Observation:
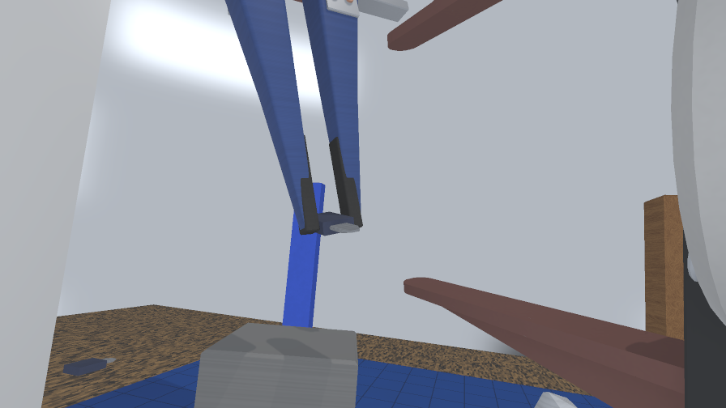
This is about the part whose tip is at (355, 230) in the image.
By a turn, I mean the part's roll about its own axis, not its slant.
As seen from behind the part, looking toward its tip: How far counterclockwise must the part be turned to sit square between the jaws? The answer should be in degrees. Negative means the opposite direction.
5

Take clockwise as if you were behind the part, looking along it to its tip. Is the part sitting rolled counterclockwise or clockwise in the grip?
clockwise
